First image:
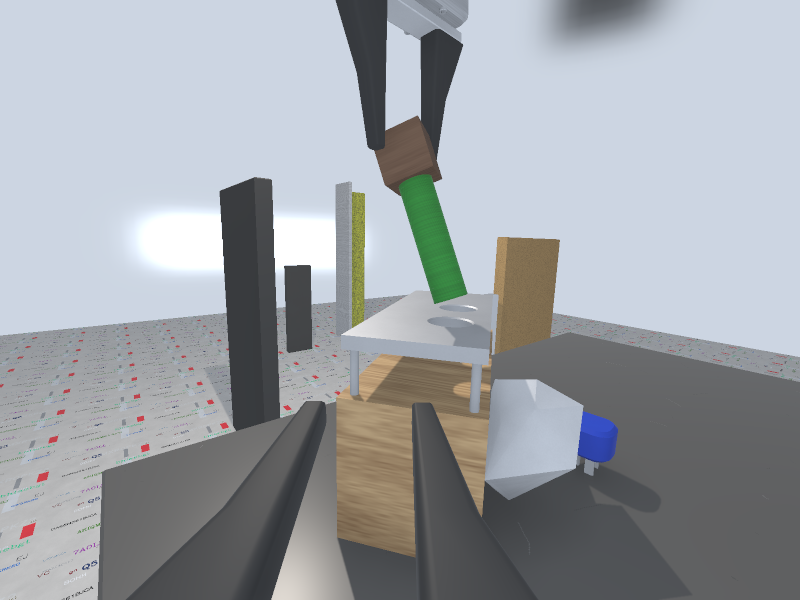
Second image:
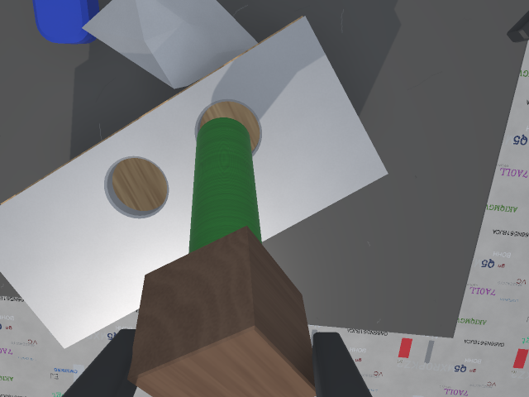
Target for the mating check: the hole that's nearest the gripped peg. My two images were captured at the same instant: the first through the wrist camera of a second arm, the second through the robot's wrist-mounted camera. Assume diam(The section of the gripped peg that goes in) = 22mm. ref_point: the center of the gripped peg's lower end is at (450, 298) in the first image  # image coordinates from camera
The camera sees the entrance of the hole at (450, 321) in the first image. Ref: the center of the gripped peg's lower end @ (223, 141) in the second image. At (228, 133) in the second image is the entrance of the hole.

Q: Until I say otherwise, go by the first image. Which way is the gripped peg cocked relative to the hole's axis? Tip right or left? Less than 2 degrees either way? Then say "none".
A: Right
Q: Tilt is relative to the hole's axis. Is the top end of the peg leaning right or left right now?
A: Left
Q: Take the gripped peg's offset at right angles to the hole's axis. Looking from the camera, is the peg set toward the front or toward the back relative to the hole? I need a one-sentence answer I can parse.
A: It is set toward the back.
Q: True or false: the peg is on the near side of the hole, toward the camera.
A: False
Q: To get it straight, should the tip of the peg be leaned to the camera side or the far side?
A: Lean it 8° to the far side.
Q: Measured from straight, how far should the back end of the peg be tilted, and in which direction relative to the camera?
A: 8°, toward the camera
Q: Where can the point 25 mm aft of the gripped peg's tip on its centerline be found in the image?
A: (439, 261)
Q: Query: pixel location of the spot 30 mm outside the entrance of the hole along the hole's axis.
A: (452, 274)
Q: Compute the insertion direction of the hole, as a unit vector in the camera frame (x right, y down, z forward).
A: [-0.02, 0.99, 0.17]
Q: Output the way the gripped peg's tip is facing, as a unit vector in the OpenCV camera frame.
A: [0.29, 0.96, -0.01]
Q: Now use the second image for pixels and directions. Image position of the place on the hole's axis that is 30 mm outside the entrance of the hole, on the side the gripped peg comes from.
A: (220, 146)
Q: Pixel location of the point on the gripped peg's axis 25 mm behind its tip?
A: (224, 175)
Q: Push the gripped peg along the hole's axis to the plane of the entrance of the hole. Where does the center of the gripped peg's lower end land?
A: (227, 135)
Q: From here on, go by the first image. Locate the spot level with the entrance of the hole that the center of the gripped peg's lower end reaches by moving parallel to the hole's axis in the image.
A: (449, 321)
